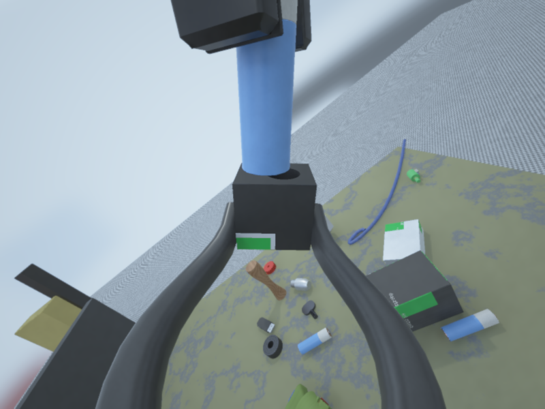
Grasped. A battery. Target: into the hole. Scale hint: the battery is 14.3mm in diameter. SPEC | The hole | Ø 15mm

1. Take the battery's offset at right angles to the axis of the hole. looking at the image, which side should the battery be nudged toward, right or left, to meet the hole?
right
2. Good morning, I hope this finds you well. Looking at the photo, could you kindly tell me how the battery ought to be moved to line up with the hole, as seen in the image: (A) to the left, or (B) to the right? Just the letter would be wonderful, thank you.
B
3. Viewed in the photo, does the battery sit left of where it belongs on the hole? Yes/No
Yes
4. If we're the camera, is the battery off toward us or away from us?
toward us
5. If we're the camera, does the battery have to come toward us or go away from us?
away from us
